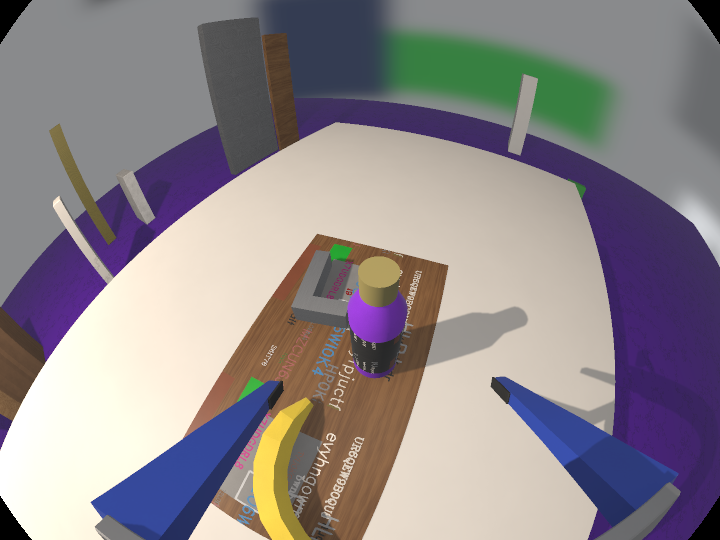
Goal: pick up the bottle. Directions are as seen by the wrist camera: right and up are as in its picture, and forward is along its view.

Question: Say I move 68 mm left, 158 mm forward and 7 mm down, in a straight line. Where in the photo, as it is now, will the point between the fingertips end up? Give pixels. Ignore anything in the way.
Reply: (308, 328)

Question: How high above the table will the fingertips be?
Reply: 32 mm

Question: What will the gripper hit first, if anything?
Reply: The bottle
